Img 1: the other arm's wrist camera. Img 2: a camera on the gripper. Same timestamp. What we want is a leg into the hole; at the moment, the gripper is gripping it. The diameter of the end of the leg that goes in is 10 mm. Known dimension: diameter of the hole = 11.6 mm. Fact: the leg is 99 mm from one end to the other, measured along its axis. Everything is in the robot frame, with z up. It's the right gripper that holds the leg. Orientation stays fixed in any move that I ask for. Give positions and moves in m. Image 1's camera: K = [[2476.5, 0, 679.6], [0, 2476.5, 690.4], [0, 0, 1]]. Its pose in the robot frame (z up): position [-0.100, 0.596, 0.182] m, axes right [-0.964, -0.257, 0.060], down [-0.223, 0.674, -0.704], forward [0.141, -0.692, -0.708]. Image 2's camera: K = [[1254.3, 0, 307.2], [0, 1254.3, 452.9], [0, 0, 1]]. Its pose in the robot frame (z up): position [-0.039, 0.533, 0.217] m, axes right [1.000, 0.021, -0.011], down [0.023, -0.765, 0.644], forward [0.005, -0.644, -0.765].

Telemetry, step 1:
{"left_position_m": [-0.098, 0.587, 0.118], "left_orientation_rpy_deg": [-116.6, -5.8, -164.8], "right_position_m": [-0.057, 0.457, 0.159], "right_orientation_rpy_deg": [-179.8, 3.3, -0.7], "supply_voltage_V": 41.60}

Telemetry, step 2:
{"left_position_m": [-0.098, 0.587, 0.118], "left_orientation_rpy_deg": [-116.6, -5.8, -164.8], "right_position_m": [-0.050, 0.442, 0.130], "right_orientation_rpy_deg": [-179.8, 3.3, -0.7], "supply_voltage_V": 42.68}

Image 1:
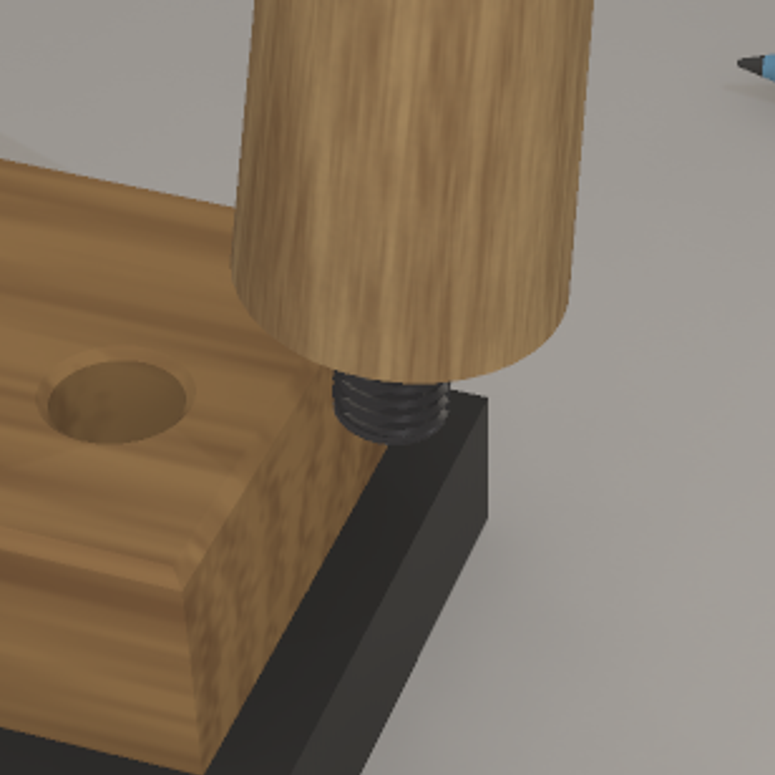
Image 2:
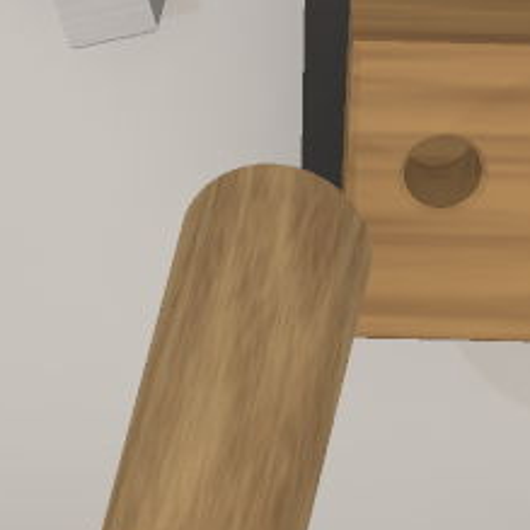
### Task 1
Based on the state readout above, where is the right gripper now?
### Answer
[-0.050, 0.442, 0.130]

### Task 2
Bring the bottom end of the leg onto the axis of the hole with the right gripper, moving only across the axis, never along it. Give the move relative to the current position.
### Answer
[0.023, 0.004, 0.000]

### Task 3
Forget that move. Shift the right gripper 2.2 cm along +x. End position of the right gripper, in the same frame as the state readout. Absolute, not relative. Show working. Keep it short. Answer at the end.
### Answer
Now at [-0.050, 0.442, 0.130]
Move by [0.022, 0.000, 0.000]
x: -0.050 + 0.022 = -0.028
y: 0.442 + 0.000 = 0.442
z: 0.130 + 0.000 = 0.130
Answer: [-0.028, 0.442, 0.130]
